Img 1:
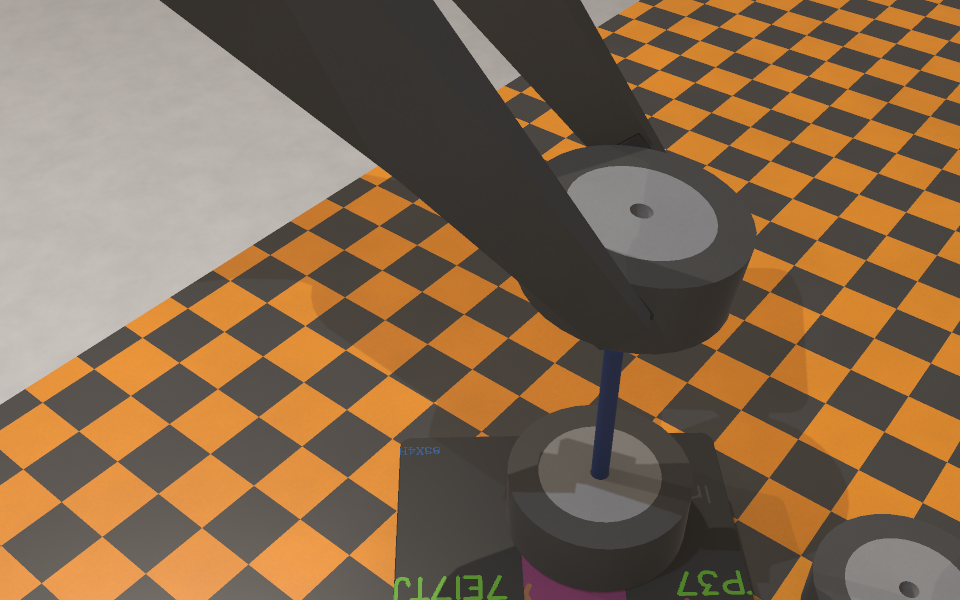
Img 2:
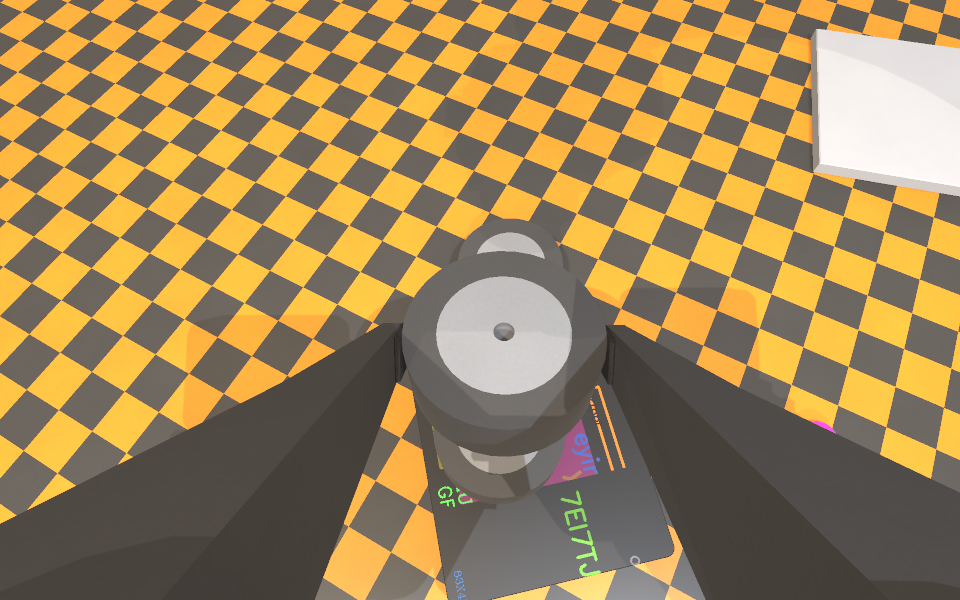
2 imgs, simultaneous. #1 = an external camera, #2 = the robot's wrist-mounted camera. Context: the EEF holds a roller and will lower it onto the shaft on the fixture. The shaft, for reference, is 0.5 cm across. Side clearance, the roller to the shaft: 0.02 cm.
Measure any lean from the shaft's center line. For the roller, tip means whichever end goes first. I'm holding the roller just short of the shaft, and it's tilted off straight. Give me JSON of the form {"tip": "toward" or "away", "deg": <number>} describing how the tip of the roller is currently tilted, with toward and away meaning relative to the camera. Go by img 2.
{"tip": "toward", "deg": 7}

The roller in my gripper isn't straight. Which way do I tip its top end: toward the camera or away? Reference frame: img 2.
Toward the camera.
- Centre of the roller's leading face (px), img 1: (622, 278)
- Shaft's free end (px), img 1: (613, 348)
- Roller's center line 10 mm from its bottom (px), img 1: (632, 245)
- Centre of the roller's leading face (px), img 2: (502, 367)
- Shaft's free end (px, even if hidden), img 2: (501, 392)
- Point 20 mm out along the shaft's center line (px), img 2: (502, 371)
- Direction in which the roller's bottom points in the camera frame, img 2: [0.01, 0.55, 0.84]
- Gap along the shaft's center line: 22.9 mm
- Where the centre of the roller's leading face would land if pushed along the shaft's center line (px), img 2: (501, 391)
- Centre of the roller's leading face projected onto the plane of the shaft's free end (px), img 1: (614, 349)
